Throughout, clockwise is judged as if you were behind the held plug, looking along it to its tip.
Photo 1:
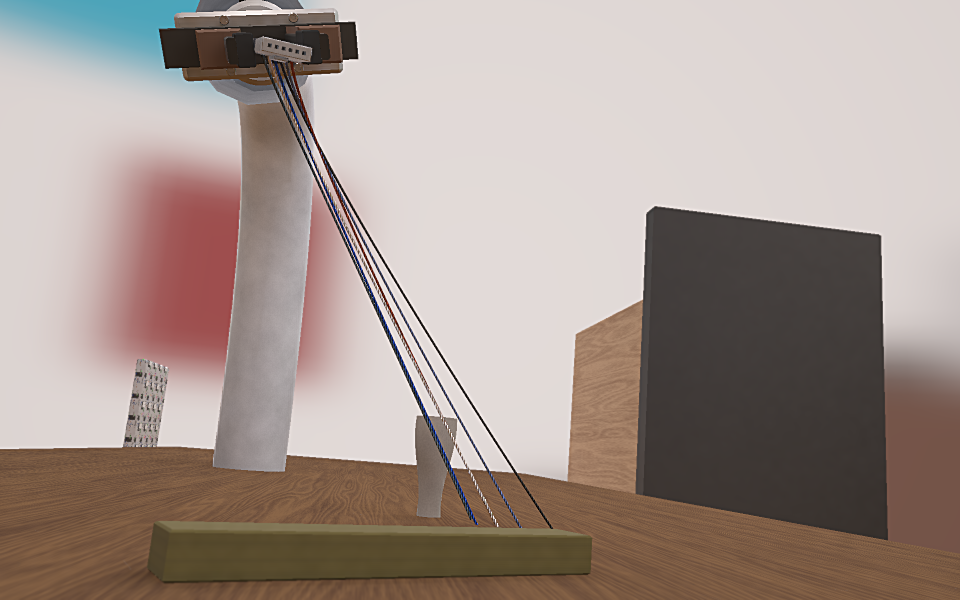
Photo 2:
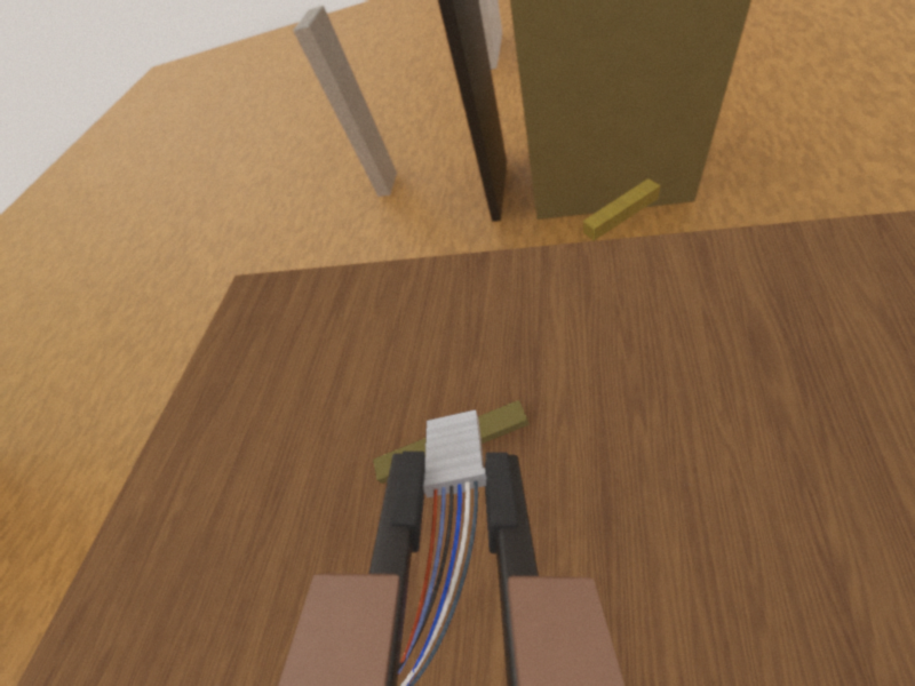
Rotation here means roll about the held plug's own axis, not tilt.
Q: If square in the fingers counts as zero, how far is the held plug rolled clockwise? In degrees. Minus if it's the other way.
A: -15
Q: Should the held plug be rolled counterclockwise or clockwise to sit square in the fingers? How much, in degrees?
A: clockwise, 15 degrees
